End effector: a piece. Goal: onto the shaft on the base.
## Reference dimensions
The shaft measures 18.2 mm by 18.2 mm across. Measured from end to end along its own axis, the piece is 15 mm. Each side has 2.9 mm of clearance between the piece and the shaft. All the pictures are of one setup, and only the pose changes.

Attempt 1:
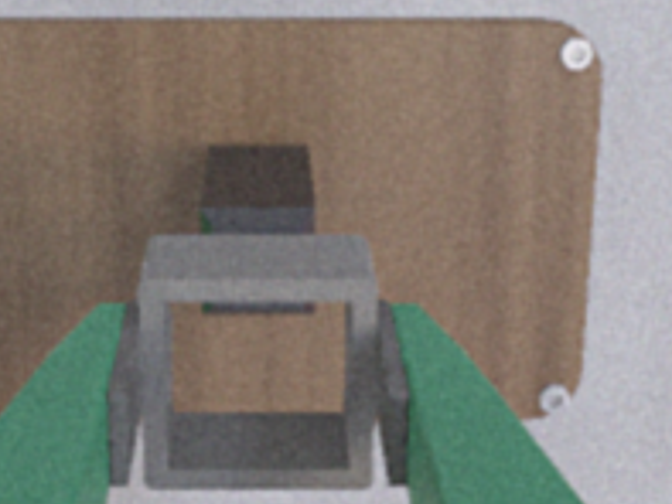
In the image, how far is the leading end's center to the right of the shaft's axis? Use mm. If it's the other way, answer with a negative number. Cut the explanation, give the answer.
0
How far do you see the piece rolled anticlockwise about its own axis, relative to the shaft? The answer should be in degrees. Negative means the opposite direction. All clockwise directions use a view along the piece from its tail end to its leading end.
0
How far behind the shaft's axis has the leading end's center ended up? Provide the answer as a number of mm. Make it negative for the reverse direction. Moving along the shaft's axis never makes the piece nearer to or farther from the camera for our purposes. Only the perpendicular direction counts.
0
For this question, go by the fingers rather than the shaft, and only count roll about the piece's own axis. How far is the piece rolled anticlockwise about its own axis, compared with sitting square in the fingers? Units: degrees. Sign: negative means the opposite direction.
0

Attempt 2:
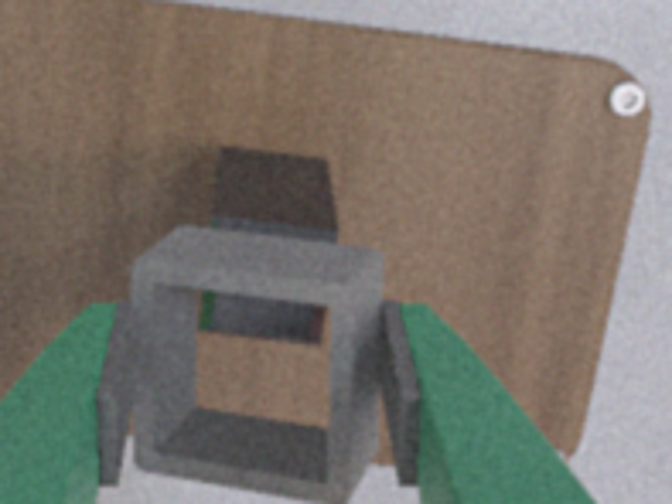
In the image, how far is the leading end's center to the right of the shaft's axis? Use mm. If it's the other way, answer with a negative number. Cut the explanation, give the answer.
1
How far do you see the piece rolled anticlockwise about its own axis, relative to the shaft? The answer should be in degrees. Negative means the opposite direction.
8
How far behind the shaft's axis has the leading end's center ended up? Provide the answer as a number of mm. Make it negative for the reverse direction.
5
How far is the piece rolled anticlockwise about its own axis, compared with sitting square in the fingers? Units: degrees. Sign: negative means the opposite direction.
-1

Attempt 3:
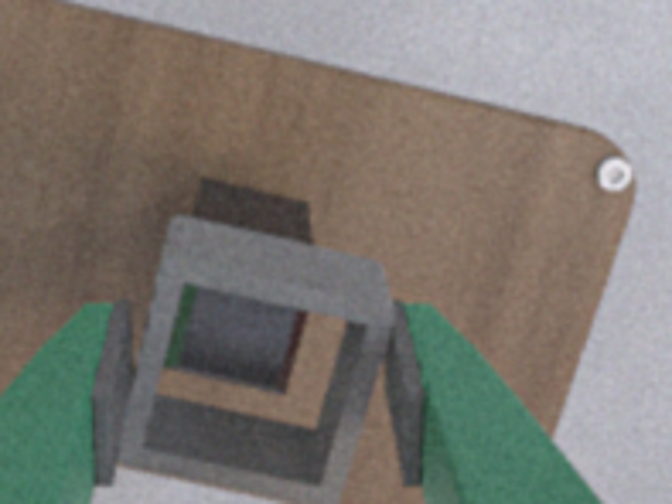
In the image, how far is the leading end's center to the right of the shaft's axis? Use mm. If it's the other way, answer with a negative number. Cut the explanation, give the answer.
2
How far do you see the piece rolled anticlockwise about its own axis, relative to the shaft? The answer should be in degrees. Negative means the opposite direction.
0
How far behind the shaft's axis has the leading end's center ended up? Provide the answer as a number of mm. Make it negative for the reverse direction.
0
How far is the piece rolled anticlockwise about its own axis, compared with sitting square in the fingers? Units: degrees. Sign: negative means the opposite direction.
-14

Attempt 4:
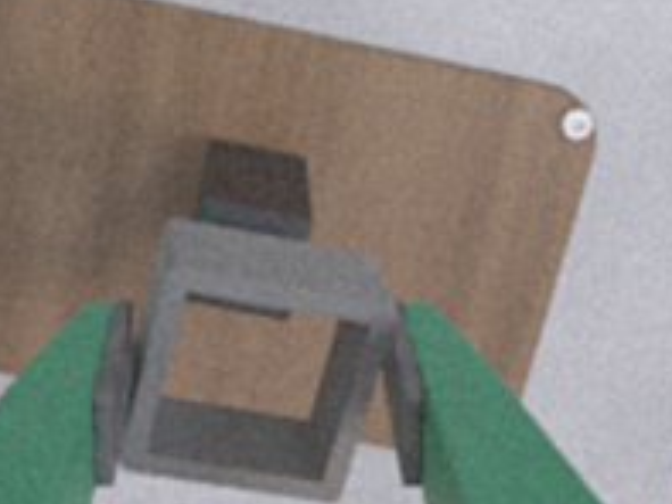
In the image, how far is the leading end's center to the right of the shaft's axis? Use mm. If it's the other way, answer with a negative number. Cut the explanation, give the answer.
0
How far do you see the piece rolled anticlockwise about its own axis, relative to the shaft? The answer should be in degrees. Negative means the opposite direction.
-2
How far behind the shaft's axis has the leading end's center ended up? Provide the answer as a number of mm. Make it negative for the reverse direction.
-2
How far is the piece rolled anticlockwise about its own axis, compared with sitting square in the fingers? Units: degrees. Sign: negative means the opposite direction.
-14

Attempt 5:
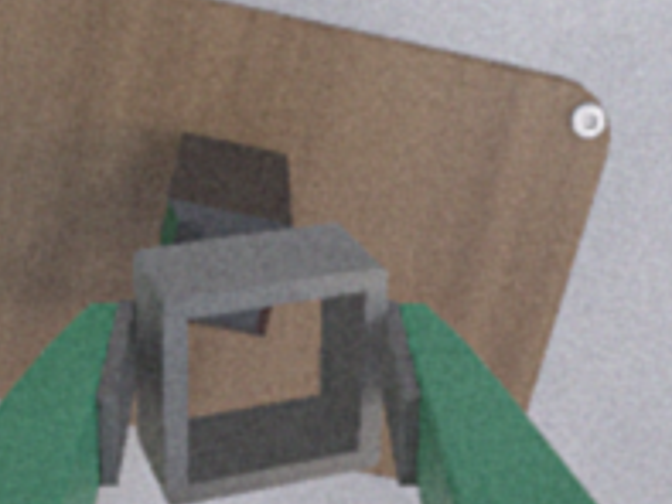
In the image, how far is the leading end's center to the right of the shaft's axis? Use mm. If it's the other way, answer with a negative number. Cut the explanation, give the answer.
4
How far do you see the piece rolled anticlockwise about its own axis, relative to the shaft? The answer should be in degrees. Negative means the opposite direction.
13
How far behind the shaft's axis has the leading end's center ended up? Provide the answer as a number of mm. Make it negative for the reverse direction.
5
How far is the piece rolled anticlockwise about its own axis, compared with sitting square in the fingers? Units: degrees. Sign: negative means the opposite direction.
-1

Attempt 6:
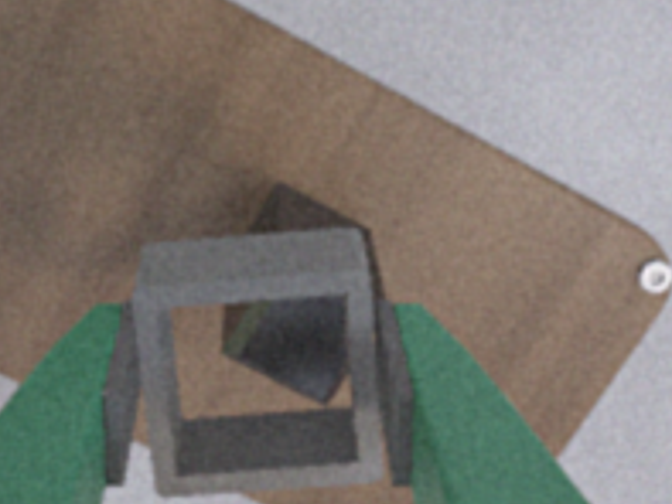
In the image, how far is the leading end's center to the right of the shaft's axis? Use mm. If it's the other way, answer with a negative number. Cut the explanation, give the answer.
-6
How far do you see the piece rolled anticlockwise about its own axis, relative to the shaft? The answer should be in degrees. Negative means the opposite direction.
34
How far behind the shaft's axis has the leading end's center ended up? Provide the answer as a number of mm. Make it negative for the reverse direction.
-5
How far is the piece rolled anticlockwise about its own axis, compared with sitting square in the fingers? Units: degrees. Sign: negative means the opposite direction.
5
